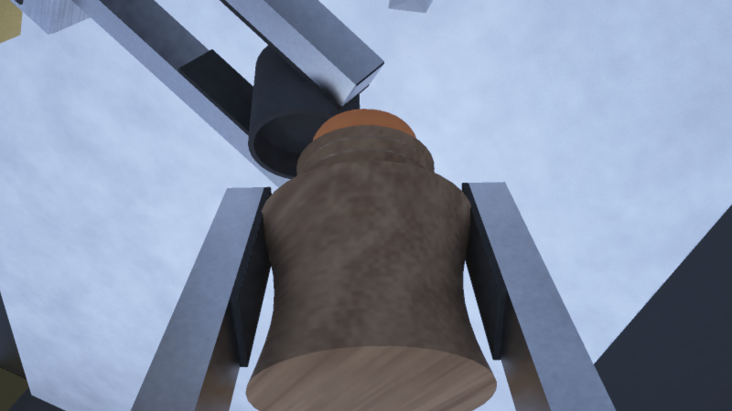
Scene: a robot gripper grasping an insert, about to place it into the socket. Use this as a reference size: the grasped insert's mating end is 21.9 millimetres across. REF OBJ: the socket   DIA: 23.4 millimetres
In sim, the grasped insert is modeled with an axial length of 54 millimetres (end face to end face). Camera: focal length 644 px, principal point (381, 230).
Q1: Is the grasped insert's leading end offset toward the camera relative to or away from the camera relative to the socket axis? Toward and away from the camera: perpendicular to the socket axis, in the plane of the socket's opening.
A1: toward
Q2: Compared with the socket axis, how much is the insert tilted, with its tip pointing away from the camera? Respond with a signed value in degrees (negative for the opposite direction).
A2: 1
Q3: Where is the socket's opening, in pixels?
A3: (304, 147)
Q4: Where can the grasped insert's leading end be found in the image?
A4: (364, 143)
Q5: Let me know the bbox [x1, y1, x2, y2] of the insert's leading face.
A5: [315, 108, 414, 174]
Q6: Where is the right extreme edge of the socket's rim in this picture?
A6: (355, 148)
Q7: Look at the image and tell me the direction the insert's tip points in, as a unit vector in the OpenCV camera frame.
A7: [-0.04, -0.84, 0.55]
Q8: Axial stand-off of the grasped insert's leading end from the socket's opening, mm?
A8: 9.3 mm
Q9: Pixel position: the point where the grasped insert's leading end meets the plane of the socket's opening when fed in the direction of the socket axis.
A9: (364, 110)
